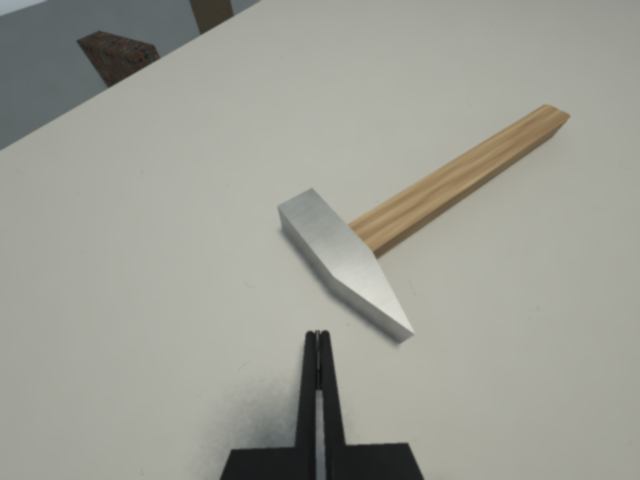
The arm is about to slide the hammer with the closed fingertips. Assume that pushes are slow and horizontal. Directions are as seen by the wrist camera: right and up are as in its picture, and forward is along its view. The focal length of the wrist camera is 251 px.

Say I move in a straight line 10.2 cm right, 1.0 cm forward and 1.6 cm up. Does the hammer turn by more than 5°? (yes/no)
yes

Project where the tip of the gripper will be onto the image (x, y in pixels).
(515, 308)

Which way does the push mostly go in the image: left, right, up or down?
right

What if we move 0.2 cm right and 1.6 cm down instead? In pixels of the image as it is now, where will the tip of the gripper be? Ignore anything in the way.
(322, 381)
